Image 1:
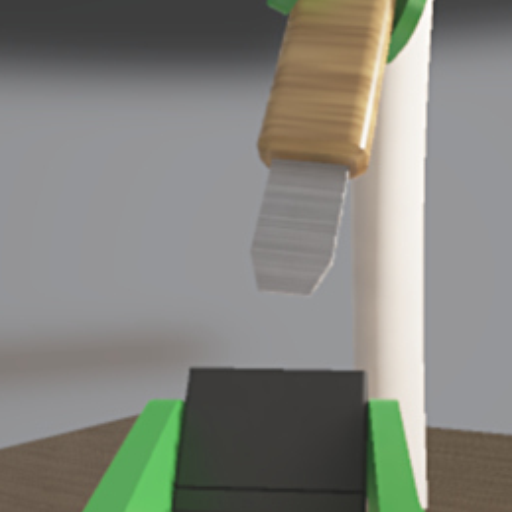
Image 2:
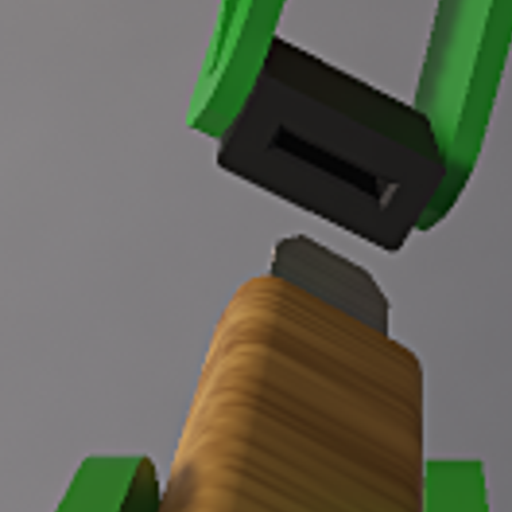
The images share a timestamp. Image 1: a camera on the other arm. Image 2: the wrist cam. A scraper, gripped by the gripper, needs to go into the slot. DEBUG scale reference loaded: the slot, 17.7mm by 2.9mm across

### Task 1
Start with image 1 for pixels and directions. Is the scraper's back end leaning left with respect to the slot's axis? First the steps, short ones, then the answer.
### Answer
Tip at [283, 293]
50 mm back along its center line: [324, 97]
If it were straight, that would be at [299, 96]
The difference has a component of 25.7 px right
At about 4.48 px/mm, that's 25.7 / 4.48 = 5.7 mm
Its back end leans asin(5.7 / 50) = 7° that way, so its tip points left
Answer: no
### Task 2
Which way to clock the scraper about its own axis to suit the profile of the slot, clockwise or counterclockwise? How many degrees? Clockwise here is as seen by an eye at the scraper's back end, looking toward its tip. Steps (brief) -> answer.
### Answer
Across its tip, its midline runs from [258, 290] to [309, 296]
Matched to the slot, that would run from [257, 290] to [309, 296]
So it's rolled about 1° clockwise
Answer: 1° counterclockwise
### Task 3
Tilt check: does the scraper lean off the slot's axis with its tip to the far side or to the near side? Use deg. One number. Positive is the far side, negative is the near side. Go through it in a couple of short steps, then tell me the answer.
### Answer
Tip at [283, 293]
50 mm back along its center line: [324, 97]
If it were straight, that would be at [299, 96]
The difference has a component of 3.1 px to the near side
At about 3.07 px/mm, that's 3.1 / 3.07 = 1.0 mm
Its back end leans asin(1.0 / 50) = 1° that way, so its tip points to the far side
Answer: +1
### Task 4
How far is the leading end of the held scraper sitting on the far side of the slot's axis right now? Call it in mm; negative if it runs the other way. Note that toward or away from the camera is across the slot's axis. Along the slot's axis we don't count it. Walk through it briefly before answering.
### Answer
Image 1: tip at [283, 293], slot at [282, 385]
Image 2: tip at [334, 255], slot at [332, 167]
Let g be the gap along the axis, d the offset away from image 1's camera, and s the offset to the right in image 1
s ≈ -1.0 mm
In image 1 it looks 17.5 mm out along the axis: 0.93 g - 0.36 d = 17.5
In image 2 it looks 11.5 mm out along the axis: 0.35 g + 0.82 d - 0.45 s = 11.5
Solving: g = 20.6 mm, d = 4.7 mm
Answer: +4.7
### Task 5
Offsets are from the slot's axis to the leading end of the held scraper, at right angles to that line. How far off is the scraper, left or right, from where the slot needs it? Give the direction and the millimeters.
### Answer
1.0 mm left
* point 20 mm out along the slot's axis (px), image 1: [289, 285]
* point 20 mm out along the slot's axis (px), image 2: [339, 220]
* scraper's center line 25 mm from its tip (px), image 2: [323, 328]
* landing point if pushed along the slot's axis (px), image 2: [327, 198]
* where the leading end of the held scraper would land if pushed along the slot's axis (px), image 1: [275, 394]
